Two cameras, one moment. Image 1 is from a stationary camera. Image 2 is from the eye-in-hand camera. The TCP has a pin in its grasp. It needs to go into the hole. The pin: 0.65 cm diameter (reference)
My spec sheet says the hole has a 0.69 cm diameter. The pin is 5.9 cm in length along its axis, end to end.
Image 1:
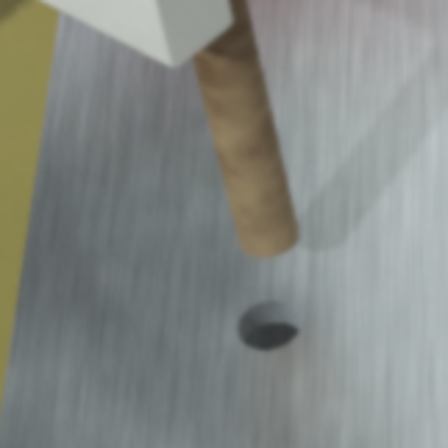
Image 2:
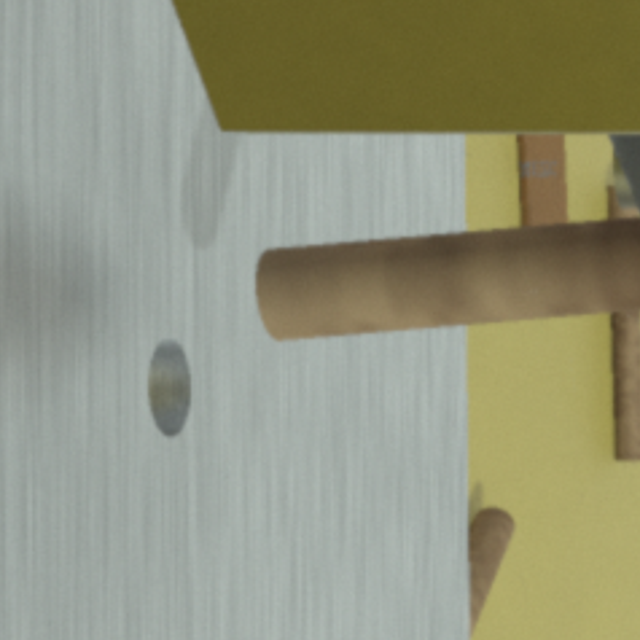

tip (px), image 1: [269, 236]
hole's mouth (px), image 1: [269, 325]
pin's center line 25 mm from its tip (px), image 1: [225, 56]
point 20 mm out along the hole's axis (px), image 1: [237, 199]
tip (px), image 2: [274, 295]
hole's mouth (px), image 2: [170, 387]
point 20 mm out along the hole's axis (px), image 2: [456, 384]
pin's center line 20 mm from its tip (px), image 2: [556, 270]
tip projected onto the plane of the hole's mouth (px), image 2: [174, 296]
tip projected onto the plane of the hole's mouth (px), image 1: [279, 279]

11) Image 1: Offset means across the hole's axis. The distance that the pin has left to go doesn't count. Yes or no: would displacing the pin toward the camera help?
Yes

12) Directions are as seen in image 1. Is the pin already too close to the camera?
No

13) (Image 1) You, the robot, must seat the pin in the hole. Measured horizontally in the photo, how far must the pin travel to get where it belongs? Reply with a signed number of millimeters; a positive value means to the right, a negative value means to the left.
-2.3 mm

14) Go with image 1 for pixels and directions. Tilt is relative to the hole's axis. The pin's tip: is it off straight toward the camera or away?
Toward, by 4°.

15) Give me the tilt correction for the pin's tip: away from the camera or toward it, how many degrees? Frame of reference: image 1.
Away from the camera, 4°

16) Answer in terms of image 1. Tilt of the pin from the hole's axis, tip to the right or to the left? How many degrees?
0 degrees
